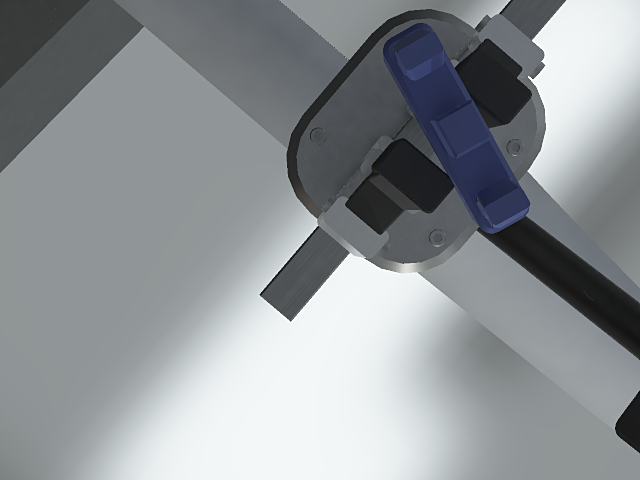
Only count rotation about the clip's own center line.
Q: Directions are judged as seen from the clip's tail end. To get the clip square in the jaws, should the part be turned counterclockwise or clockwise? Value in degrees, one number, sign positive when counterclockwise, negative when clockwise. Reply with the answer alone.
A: -20
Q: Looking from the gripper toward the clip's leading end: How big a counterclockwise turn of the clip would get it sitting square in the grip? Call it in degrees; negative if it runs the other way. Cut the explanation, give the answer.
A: -20
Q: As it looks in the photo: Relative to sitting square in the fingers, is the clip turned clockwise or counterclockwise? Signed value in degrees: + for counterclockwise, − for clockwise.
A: -20
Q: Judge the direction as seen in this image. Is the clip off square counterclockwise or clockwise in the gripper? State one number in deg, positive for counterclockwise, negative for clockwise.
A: -20
